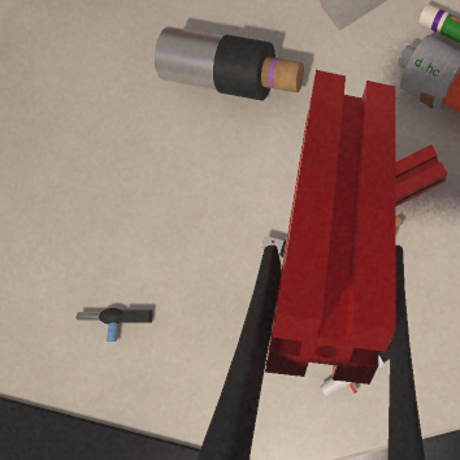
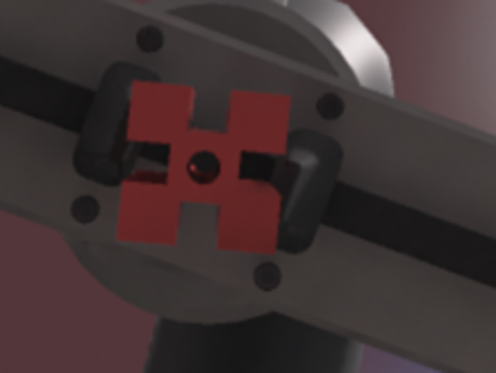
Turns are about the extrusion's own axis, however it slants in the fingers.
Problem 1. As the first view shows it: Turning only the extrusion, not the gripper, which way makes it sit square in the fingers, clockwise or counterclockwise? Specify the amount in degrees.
counterclockwise, 14.8°

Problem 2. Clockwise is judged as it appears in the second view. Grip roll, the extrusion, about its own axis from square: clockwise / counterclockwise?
counterclockwise

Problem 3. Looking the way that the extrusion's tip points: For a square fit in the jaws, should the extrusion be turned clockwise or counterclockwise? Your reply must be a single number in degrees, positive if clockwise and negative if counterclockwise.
-14.8

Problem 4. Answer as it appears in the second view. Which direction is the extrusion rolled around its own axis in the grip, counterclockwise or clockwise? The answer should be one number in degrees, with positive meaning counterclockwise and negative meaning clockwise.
14.8
